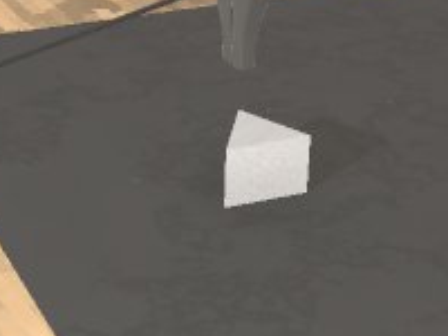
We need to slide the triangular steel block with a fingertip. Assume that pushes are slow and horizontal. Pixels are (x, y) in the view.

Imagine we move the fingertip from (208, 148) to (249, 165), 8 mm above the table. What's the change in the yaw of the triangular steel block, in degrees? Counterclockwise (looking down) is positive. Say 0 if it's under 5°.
-33
